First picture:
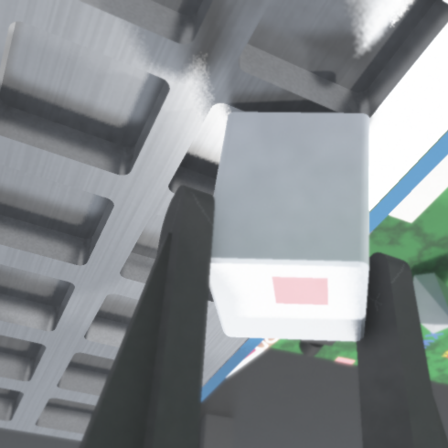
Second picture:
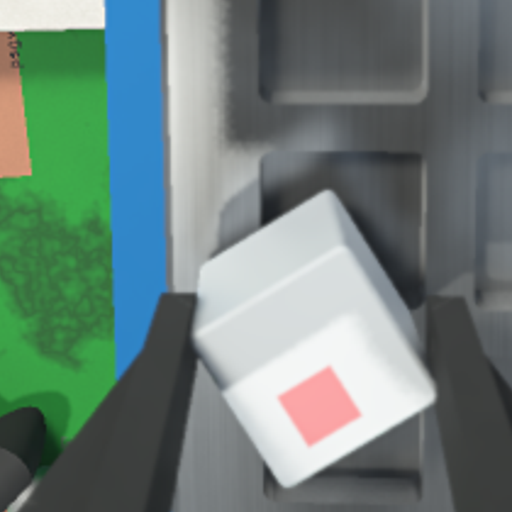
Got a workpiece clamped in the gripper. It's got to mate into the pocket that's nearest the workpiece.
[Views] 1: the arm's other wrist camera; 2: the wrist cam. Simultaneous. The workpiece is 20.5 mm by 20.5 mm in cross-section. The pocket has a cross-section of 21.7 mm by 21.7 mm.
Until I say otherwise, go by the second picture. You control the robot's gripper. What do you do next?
Swing the workpiece's back end 3° left and 5° farther from the camera, pivoting on its leading end. Roll it 31° clockwise, as seen from its back end. Move the workpiece 5 mm right and 8 mm closer to the camera. Then guide it straight in.
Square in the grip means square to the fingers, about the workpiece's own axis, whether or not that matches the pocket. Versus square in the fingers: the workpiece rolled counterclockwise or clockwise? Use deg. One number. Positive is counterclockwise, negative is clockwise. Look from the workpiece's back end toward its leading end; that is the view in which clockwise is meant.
32
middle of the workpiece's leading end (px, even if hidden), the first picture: (301, 159)
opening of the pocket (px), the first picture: (251, 171)
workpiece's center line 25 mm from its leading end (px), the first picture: (289, 297)
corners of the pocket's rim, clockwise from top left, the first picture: (215, 99), (343, 151), (280, 228), (165, 190)
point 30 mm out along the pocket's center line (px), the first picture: (245, 331)
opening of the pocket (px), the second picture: (342, 231)
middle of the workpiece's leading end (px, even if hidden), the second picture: (305, 292)
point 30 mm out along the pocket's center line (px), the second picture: (350, 330)
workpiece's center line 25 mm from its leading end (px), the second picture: (314, 365)
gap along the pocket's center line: 2 mm
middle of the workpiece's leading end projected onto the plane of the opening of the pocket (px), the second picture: (305, 286)
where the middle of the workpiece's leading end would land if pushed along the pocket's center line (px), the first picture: (301, 151)
